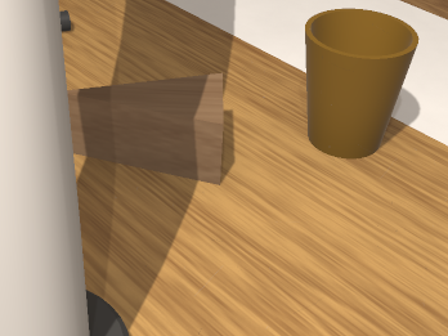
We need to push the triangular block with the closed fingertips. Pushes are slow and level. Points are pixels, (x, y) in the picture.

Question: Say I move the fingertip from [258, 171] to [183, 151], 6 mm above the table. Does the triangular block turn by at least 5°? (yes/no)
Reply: no

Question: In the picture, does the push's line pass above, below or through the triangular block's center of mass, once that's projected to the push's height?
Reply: Through it

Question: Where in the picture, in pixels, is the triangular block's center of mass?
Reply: [167, 125]
